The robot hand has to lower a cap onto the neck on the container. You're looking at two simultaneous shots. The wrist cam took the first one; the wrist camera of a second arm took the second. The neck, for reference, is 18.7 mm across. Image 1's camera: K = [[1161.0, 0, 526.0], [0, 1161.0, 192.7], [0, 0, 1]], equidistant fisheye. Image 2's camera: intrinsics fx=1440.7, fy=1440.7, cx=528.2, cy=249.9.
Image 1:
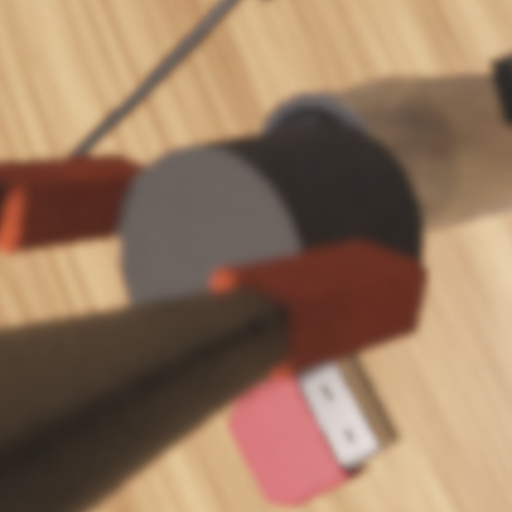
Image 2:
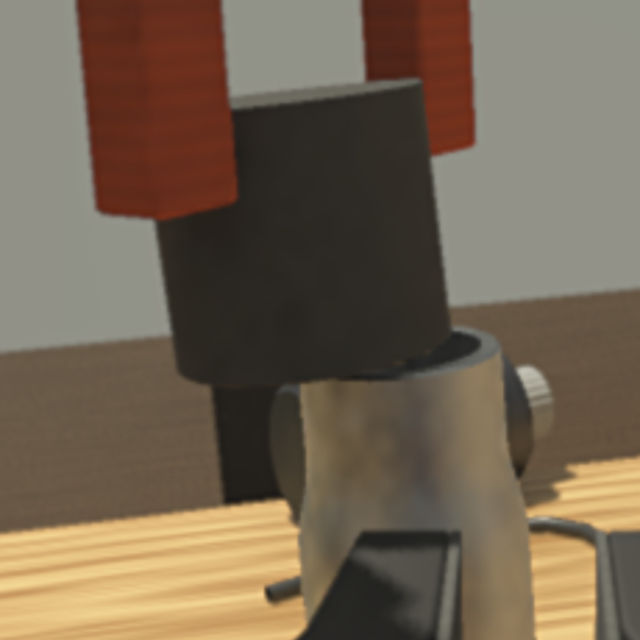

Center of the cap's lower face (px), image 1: x=334, y=228
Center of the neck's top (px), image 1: x=310, y=170
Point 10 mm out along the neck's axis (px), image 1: x=258, y=178
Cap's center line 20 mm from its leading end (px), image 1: x=224, y=262
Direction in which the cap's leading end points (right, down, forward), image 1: [0.43, -0.15, 0.89]
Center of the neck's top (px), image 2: x=399, y=349
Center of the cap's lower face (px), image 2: x=316, y=350
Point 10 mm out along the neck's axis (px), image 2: x=390, y=242
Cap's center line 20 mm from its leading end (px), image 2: x=286, y=132
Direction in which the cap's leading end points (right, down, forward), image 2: [0.11, 0.98, 0.17]
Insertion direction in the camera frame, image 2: [0.06, 0.98, 0.19]
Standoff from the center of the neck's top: 0.7 mm
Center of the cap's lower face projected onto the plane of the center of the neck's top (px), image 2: x=316, y=358
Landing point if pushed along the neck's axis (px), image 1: x=338, y=227
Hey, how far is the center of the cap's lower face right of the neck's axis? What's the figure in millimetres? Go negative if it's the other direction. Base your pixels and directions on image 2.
-7.5
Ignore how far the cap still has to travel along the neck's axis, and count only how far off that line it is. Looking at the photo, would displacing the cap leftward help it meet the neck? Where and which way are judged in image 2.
No
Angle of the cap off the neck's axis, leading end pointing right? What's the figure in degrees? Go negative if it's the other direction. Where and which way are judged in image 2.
2
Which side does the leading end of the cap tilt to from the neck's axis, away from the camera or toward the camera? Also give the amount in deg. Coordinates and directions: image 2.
Toward, 1 degree
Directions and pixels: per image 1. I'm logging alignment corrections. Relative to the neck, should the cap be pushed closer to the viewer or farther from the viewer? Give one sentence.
It should be pushed farther from the viewer.
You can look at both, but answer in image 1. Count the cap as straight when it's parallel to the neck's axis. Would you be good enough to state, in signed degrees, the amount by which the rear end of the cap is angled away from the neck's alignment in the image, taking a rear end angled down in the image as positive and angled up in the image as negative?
+3°
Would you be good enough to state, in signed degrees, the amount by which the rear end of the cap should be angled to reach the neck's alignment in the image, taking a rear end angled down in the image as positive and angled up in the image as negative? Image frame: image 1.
-3°
